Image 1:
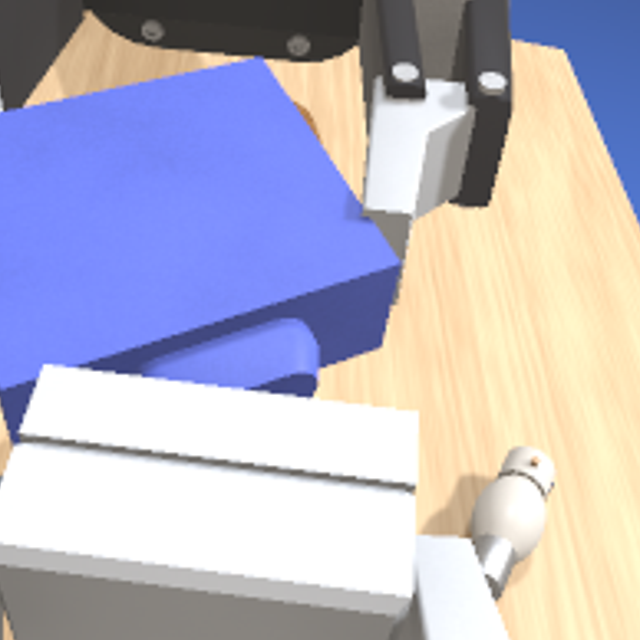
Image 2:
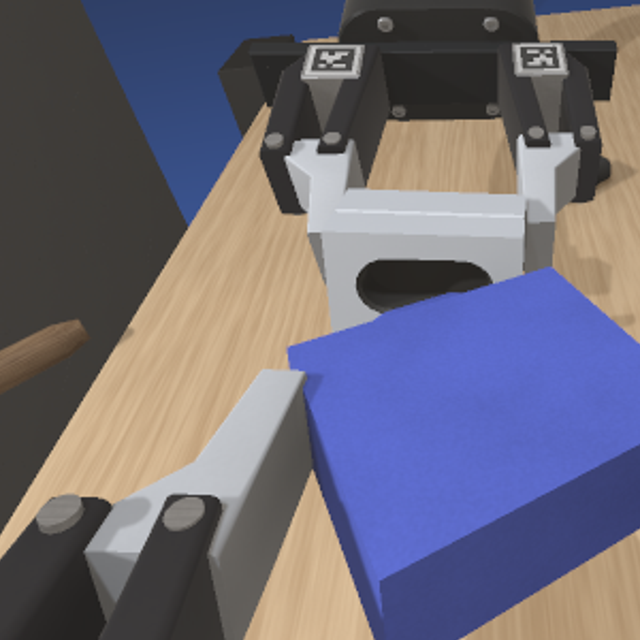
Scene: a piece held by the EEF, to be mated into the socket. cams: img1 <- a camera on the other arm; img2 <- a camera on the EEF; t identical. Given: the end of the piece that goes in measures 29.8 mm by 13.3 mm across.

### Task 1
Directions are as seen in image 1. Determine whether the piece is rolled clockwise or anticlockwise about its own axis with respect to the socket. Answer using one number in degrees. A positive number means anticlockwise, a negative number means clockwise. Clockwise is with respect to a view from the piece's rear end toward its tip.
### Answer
0.5
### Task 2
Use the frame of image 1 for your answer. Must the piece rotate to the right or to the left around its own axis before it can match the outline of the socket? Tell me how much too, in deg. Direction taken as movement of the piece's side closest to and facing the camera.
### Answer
0.5° left
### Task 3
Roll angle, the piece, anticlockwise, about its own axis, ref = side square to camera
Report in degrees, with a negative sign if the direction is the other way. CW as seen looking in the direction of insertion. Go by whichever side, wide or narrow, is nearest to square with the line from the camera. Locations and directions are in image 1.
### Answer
14.9
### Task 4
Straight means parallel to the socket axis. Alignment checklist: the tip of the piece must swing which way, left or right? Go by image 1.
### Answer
left
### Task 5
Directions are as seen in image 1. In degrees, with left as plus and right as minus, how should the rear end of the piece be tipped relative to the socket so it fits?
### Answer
-31.2°
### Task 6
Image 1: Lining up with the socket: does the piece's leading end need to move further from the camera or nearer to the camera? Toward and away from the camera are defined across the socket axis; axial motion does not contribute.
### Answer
nearer
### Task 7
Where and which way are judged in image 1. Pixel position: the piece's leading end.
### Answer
(237, 414)
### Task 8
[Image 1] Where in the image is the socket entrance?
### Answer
(228, 450)
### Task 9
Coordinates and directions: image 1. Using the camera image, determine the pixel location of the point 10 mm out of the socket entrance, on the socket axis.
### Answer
(240, 386)
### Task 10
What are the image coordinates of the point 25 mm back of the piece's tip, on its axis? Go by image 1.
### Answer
(176, 283)
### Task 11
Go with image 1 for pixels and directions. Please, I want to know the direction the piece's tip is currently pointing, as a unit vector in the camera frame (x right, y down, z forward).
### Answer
[0.43, 0.67, -0.61]
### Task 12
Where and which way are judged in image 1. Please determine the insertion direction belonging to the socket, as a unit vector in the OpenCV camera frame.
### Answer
[-0.09, 0.69, -0.71]
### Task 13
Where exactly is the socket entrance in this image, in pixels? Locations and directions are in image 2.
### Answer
(425, 288)
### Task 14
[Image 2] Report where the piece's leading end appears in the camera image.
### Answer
(420, 322)
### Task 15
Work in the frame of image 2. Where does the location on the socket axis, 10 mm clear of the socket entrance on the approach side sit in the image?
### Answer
(418, 314)
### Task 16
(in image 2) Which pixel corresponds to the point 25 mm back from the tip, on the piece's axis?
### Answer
(468, 389)
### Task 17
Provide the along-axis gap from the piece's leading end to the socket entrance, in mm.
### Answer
8
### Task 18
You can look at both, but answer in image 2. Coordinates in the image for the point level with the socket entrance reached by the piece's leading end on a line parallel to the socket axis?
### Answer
(425, 301)
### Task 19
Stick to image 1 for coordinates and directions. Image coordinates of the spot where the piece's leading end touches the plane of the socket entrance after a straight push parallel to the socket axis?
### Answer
(228, 465)
